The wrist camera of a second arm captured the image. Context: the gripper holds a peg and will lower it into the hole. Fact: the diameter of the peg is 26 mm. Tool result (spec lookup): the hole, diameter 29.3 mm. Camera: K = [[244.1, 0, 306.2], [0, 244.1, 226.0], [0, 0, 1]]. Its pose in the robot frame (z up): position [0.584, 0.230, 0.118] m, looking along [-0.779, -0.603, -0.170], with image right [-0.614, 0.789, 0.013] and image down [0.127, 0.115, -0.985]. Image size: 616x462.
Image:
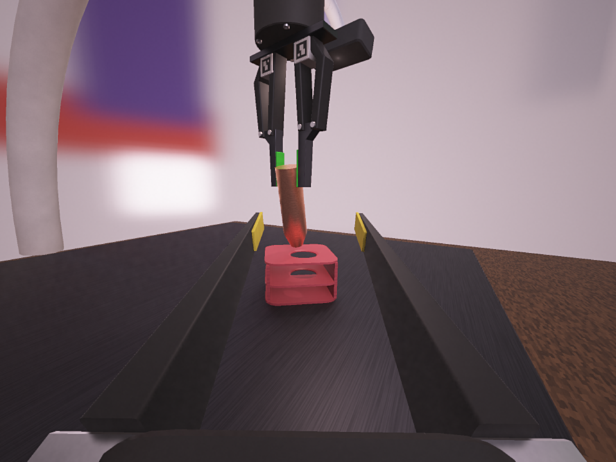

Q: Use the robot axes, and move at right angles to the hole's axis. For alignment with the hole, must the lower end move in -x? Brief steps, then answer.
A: Move right ≈ 7.6 mm, along [-0.63, 0.77, 0.00]
Move away from the camera ≈ -11.0 mm, along [-0.77, -0.63, 0.00]
x: 7.6 × -0.63 + -11.0 × -0.77 = 3.7 mm
Answer: No
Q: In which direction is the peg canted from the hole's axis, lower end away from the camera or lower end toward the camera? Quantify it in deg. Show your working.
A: If it were straight, the peg would be seen about 76° from end-on
It's seen about 62° from end-on
Its rear end leans 76 - 62 = 14° toward the camera, so its lower end points away from the camera
Answer: Away, 14 degrees
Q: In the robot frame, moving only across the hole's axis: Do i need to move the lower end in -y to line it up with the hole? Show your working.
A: Move right ≈ 7.6 mm, along [-0.63, 0.77, 0.00]
Move away from the camera ≈ -11.0 mm, along [-0.77, -0.63, 0.00]
y: 7.6 × 0.77 + -11.0 × -0.63 = 12.8 mm
Answer: No
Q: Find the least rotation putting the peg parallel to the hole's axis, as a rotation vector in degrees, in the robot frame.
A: [4, -14, 0]
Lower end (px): (296, 244)
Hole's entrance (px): (303, 253)
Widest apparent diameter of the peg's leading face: 12 px
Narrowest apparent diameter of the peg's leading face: 6 px
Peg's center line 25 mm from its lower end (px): (294, 224)
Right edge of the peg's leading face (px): (302, 244)
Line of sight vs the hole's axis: 74 degrees
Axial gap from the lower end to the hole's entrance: 7.4 mm
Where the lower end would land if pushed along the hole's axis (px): (296, 250)
